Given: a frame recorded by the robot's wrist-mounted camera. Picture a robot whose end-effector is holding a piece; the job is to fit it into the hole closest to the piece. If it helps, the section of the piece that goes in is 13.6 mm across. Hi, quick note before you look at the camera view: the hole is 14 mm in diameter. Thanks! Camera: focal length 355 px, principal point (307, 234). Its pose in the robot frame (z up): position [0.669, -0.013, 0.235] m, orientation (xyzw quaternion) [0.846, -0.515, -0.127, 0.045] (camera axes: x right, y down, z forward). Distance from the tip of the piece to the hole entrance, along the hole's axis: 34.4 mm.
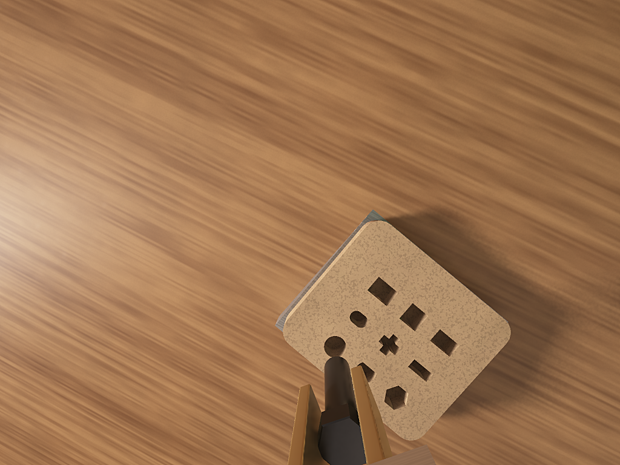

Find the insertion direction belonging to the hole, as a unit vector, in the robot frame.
[-0.20, 0.04, -0.98]
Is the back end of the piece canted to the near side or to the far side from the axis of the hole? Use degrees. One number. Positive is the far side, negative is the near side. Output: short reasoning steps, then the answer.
Leading end at (336, 368)
50 mm back along its center line: (342, 423)
If it were straight, that would be at (342, 423)
The difference has a component of 0.0 px to the far side
At about 2.47 px/mm, that's 0.0 / 2.47 = 0.0 mm
Its back end leans asin(0.0 / 50) = 0° that way
Answer: 0
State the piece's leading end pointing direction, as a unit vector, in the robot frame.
[-0.20, 0.04, -0.98]
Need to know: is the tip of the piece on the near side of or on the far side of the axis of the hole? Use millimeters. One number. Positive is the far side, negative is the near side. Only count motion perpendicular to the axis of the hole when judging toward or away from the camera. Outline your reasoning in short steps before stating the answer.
Leading end at (336, 368), hole at (335, 346)
Gap along the axis ≈ 34.4 mm
Pushed straight in, it lands at (334, 345)
Its miss has a component of 1.5 px to the near side
Scale that way ≈ 1.56 px/mm
Offset = 1.5 / 1.56 = 1.0 mm
Answer: -1.0
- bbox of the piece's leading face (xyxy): [324, 356, 349, 381]
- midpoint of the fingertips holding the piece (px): (339, 400)
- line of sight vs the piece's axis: 24 deg
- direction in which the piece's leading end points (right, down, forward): [0.04, -0.05, 1.00]
